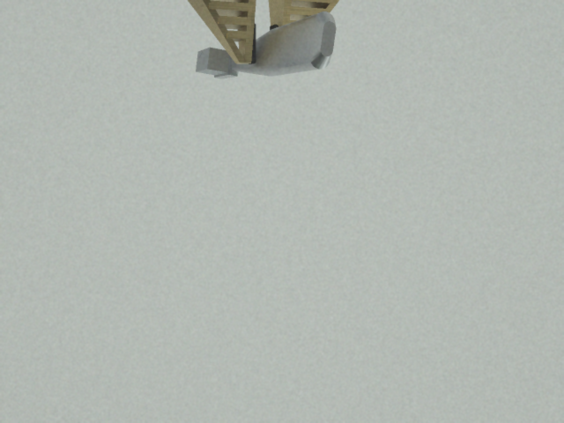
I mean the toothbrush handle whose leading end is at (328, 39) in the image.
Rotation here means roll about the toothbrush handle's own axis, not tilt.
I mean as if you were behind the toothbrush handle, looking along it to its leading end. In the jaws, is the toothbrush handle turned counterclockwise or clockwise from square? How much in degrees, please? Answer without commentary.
Counterclockwise, 8°
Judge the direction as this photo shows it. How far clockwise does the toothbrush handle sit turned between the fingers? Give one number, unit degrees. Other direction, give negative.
8
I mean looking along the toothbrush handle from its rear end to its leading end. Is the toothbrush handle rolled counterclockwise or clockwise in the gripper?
Counterclockwise
